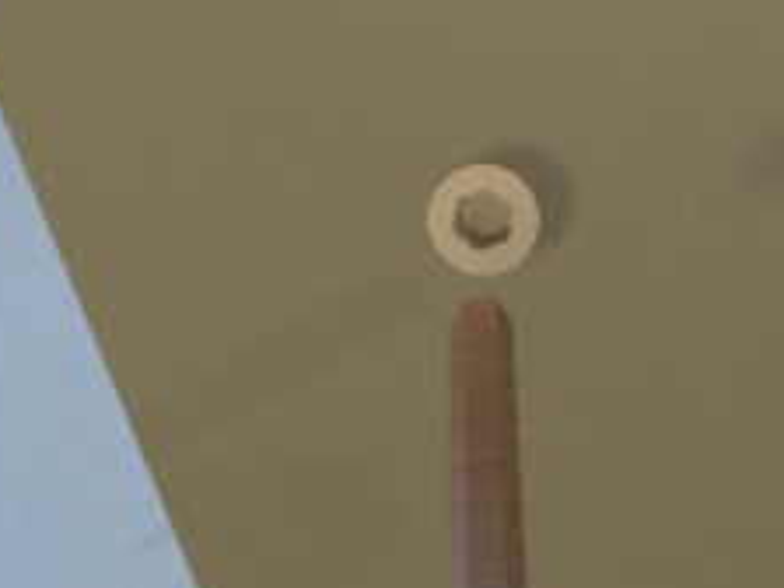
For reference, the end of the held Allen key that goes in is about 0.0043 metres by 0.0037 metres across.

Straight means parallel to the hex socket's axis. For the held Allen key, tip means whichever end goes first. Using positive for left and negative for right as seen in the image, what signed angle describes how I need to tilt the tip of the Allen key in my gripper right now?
-6°
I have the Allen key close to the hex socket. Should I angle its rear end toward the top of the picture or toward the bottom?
Top
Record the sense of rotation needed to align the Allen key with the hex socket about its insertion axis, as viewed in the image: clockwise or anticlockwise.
anticlockwise
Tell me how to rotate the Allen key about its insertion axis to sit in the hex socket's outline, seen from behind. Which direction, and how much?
Counterclockwise, 19 degrees
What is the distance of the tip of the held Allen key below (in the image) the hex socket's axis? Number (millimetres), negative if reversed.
5.0
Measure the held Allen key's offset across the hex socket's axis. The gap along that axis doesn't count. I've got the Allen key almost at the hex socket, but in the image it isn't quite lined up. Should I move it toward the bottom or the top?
top
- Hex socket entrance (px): [483, 219]
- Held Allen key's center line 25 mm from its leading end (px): [486, 525]
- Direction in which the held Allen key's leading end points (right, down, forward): [-0.07, -0.30, 0.95]
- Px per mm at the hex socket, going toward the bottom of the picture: 13.7
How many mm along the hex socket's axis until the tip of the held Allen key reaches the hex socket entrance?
Hard to tell when looking along the axis: roughly 6 to 25 mm. A side view would help.
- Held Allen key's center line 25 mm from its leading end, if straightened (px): [443, 429]
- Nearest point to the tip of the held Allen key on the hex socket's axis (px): [470, 248]
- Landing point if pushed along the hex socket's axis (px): [493, 287]
